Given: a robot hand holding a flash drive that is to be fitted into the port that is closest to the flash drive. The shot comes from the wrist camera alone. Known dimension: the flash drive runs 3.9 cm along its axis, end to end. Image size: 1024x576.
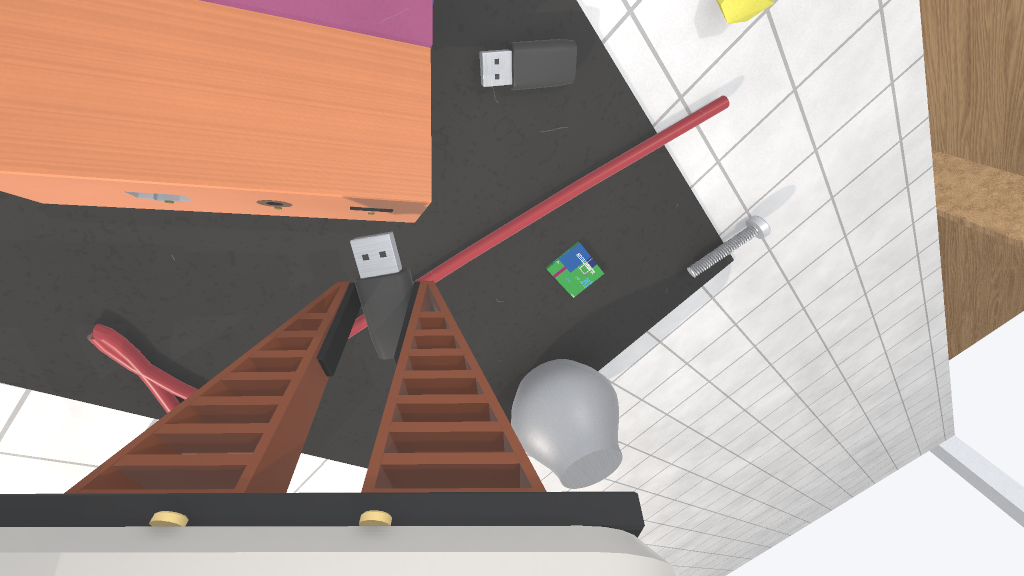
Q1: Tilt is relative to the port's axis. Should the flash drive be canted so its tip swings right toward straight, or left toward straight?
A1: Right
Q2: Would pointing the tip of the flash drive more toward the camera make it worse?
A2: Yes
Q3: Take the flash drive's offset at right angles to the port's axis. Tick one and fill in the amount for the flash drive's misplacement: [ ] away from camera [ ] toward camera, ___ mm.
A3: Toward camera, 5.6 mm
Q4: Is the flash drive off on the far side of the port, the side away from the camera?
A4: No
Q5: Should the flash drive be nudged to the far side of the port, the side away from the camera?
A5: Yes
